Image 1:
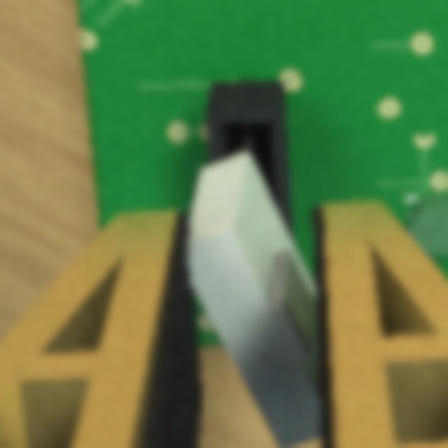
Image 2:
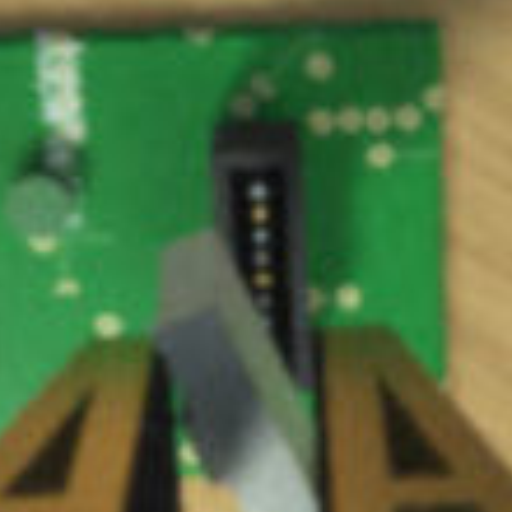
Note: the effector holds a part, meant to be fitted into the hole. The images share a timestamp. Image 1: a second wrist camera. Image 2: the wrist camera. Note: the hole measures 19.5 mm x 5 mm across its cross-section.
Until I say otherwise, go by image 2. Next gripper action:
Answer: Swing the part's rear end 2° to the left, pivoting on its leading end. Roll it 21° clockwise, as seen from its rear end. Move the part 2 mm to the right and 1 mm toward the viewer. Then push it straight in.
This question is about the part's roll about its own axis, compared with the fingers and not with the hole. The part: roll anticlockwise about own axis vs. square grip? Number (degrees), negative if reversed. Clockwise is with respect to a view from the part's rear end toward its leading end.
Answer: +21
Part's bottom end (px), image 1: (268, 247)
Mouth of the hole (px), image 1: (251, 215)
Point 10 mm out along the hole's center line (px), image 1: (249, 257)
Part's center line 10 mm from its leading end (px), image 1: (263, 296)
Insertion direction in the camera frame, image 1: [-0.09, -0.39, 0.92]
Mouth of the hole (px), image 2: (262, 275)
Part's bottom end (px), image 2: (238, 337)
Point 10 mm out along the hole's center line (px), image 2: (261, 321)
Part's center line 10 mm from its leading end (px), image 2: (241, 388)
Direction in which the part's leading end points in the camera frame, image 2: [-0.13, -0.38, 0.92]
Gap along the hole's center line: 10 mm
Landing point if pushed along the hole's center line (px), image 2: (241, 289)
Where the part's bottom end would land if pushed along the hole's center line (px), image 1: (269, 203)
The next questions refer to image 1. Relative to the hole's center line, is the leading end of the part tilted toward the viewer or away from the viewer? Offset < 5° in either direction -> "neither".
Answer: neither
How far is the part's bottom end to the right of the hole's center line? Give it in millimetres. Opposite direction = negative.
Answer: +2
